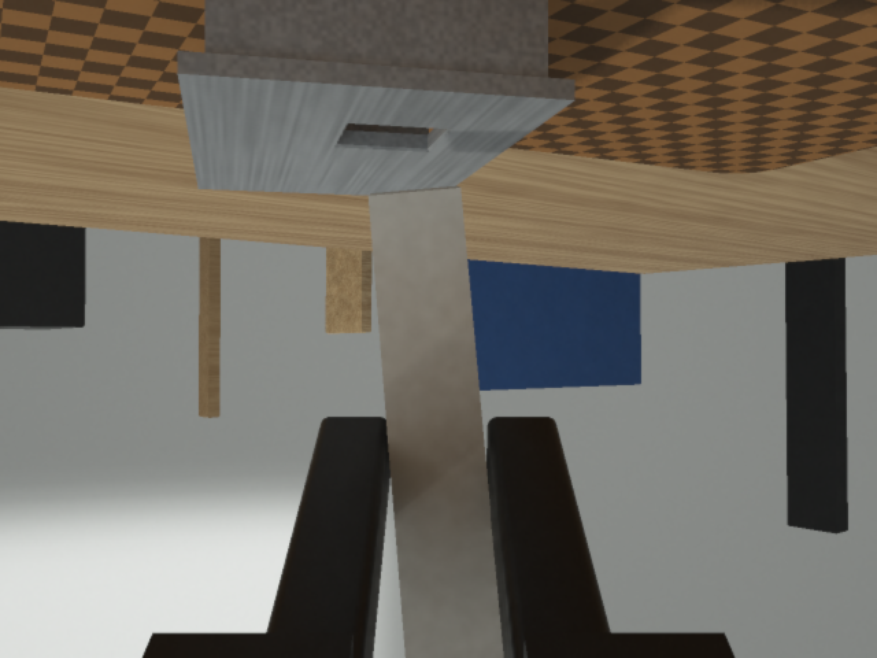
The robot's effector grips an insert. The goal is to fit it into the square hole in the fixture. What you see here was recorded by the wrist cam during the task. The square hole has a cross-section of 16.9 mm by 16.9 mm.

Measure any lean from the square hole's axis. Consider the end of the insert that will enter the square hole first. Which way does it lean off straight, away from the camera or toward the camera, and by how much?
Away from the camera, 5.2°
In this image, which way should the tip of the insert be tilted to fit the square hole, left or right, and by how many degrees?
Right, 4.8 degrees
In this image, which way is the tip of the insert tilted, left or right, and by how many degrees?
Left, 4.8 degrees
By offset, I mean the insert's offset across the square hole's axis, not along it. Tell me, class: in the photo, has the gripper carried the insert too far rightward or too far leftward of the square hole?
It has carried it too far rightward.
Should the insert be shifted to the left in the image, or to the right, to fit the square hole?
It should be shifted to the left.
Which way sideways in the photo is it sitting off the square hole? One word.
right
